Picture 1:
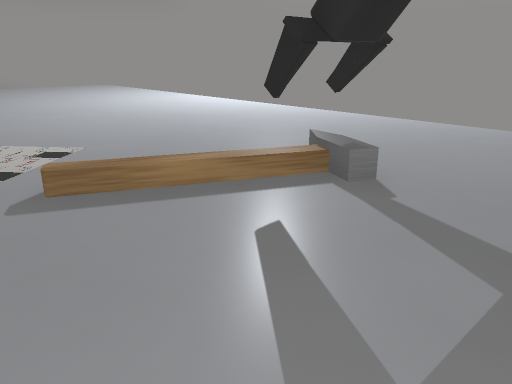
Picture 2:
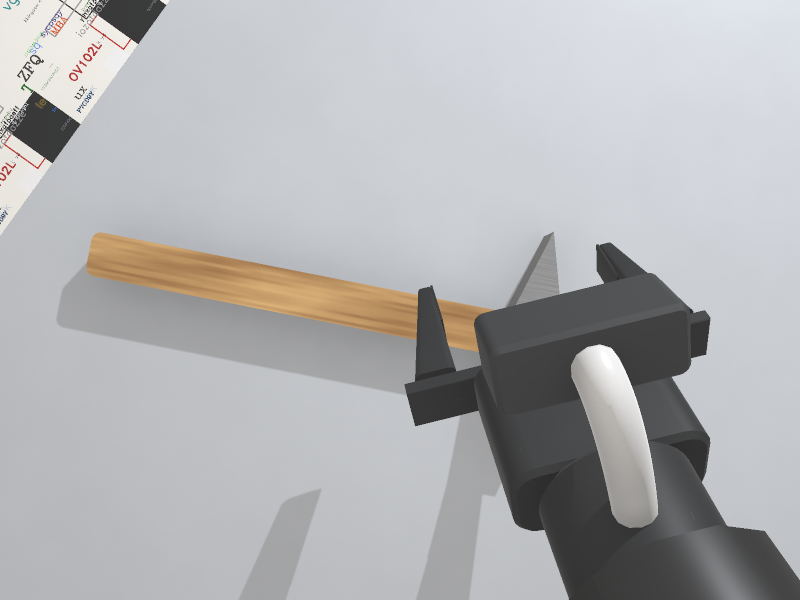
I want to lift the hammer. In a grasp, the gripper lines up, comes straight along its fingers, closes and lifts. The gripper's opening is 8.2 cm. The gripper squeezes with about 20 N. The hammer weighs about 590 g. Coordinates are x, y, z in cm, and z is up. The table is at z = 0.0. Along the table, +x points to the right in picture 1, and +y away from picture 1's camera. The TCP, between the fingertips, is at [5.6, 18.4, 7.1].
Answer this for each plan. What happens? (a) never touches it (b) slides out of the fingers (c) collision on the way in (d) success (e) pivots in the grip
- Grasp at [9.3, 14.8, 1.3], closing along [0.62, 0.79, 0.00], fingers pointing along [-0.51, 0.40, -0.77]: d
